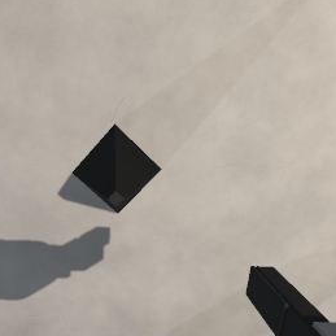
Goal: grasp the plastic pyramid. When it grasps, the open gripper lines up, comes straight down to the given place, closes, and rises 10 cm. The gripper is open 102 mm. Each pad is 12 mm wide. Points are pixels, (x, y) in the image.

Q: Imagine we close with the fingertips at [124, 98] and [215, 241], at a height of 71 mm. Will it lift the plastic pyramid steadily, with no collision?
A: No
